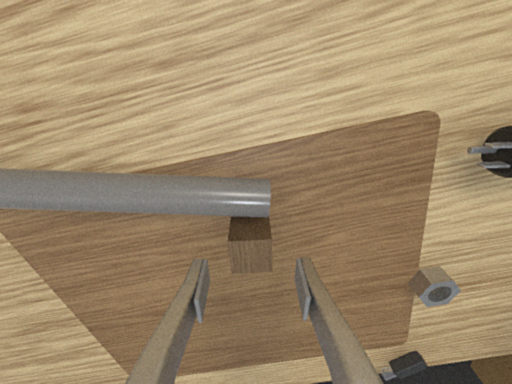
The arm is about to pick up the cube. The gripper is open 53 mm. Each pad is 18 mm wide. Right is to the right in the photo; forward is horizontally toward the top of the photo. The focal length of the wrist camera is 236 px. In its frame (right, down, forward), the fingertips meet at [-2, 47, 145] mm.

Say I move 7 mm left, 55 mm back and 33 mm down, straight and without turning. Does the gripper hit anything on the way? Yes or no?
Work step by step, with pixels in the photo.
Path of the gripper's tip: [252, 269] to [244, 287]
Height above the table: 53 mm to 21 mm
Nothing is in the way.
Answer: No

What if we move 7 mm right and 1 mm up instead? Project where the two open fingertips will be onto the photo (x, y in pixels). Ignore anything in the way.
[220, 271] and [307, 269]

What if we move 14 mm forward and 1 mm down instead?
[207, 250] and [297, 248]
